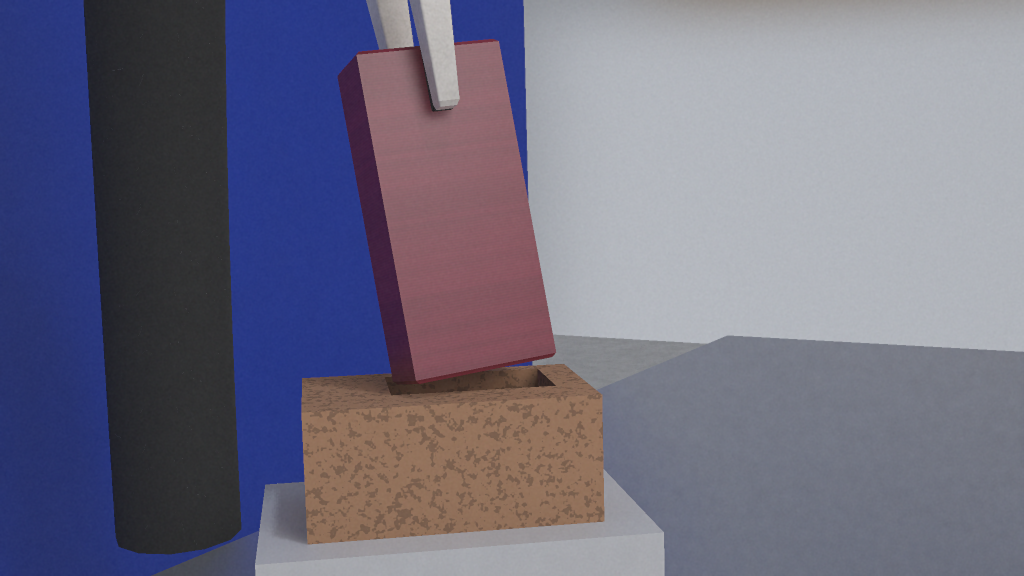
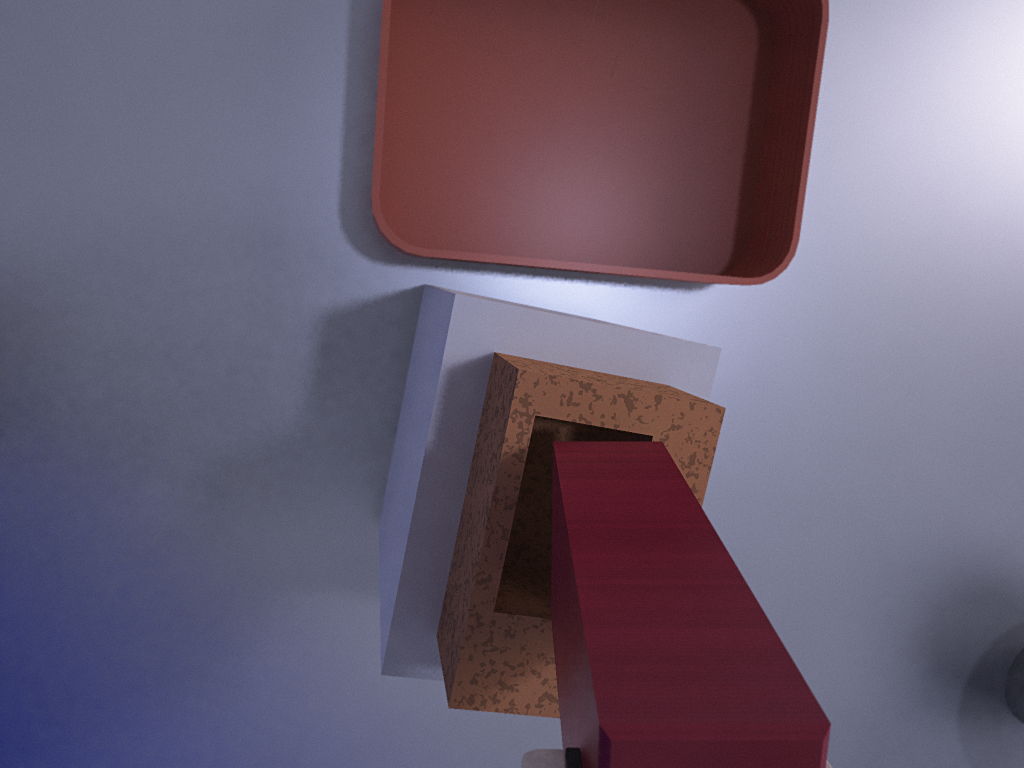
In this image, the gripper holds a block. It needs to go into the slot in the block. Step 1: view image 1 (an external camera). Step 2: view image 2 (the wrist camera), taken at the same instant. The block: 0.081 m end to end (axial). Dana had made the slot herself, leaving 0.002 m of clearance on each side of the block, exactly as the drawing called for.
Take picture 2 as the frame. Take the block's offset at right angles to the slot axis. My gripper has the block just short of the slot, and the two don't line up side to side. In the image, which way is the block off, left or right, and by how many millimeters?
Right, 5.3 mm

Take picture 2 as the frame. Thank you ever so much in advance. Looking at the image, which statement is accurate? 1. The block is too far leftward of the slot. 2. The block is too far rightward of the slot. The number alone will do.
2

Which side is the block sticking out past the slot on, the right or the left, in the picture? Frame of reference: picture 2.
right

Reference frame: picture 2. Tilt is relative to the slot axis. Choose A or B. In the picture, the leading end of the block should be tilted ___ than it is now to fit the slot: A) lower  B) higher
A

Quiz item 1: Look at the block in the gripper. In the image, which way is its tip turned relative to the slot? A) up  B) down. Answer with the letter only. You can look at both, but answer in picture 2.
A

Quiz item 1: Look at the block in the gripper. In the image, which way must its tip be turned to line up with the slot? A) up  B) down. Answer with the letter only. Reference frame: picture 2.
B

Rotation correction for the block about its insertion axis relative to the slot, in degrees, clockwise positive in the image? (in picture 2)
+12

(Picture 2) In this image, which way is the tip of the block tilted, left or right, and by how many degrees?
Right, 10 degrees

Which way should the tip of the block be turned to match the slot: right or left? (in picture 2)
Left
